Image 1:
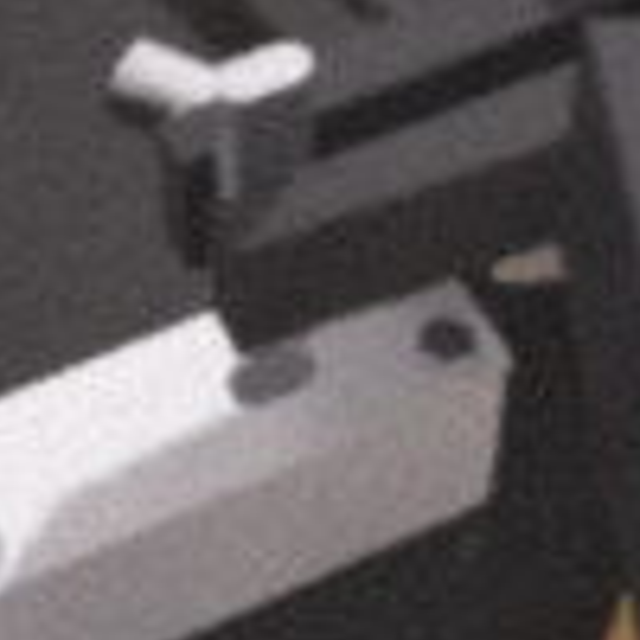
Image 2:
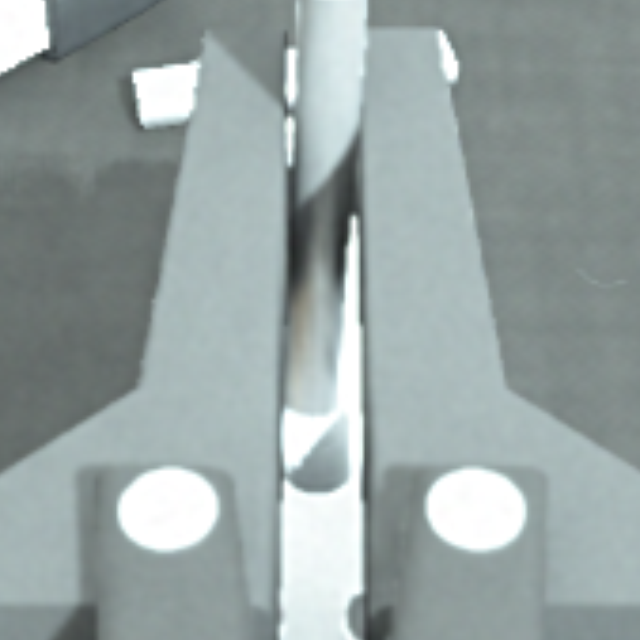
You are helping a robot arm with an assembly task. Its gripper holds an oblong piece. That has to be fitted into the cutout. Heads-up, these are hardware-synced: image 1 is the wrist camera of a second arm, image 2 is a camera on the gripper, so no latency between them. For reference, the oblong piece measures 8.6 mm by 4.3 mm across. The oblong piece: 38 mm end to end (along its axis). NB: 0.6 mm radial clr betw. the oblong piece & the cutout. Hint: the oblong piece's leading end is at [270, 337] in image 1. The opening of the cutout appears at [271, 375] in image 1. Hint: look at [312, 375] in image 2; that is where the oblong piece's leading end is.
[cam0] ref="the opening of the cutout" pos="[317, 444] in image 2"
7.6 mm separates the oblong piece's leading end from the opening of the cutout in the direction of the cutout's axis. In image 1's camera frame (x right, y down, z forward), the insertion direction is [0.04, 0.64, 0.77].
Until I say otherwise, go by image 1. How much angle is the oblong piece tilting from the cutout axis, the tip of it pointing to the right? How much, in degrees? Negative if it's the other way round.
0.7

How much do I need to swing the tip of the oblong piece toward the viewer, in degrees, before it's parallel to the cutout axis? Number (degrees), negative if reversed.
-1.3

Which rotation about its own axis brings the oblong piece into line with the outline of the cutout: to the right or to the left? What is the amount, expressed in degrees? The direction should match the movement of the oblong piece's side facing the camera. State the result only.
0.0°
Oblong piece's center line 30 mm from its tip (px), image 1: [264, 136]
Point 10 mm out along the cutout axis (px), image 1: [271, 318]
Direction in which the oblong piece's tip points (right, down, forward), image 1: [0.05, 0.66, 0.75]
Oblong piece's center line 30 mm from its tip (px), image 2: [328, 61]
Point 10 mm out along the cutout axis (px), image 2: [318, 357]
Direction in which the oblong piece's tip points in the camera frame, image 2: [-0.04, 0.77, 0.64]
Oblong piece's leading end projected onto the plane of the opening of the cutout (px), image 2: [311, 441]
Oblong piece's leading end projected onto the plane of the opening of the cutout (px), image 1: [270, 380]

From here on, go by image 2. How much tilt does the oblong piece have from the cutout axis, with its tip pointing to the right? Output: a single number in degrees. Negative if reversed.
-1.5
